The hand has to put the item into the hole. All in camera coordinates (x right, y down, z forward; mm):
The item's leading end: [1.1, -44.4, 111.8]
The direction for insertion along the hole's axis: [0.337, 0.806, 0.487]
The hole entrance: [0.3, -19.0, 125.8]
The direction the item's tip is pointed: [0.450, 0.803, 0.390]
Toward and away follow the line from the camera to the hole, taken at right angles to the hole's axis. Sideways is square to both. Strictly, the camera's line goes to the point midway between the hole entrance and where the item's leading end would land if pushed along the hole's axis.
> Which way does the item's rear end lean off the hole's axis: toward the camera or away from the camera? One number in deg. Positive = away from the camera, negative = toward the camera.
5
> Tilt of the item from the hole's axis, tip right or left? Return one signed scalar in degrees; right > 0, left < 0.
7
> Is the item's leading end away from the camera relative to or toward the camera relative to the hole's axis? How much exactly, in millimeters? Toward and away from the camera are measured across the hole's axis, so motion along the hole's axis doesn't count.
0 mm
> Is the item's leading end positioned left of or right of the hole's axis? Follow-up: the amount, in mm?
11 mm right
